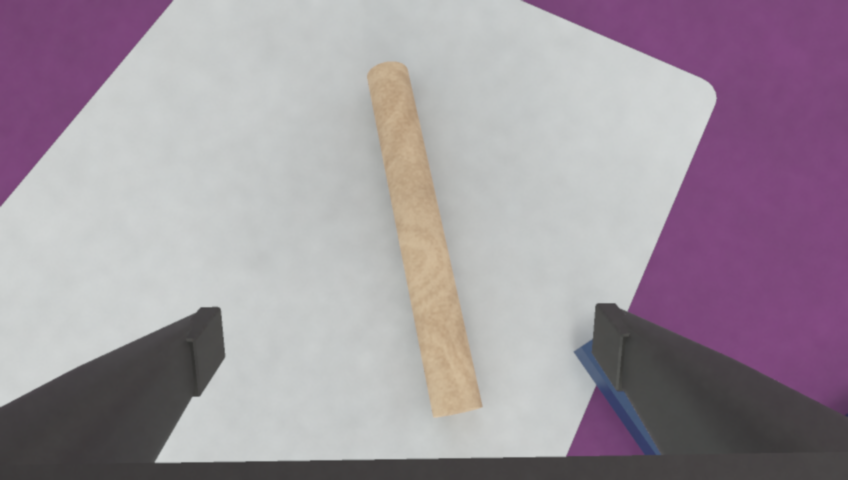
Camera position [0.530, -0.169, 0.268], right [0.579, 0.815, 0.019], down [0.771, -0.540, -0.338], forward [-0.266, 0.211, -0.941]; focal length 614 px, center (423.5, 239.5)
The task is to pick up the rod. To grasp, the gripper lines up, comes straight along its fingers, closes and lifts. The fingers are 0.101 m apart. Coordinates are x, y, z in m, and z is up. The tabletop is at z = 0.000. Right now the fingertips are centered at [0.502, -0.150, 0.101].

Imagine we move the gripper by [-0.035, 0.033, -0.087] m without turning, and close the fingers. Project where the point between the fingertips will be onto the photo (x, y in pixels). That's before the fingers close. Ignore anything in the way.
[427, 261]

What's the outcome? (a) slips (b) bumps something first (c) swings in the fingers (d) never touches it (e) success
e

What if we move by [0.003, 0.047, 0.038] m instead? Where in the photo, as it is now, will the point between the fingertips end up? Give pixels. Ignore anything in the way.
[585, 191]

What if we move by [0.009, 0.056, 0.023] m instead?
[609, 214]

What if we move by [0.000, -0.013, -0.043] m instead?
[379, 377]
